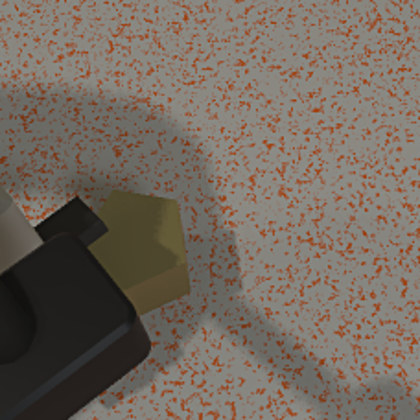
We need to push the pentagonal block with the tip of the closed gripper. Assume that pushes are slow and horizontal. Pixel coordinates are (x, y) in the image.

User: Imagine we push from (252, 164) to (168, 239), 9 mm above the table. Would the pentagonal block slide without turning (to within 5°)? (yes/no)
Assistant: yes
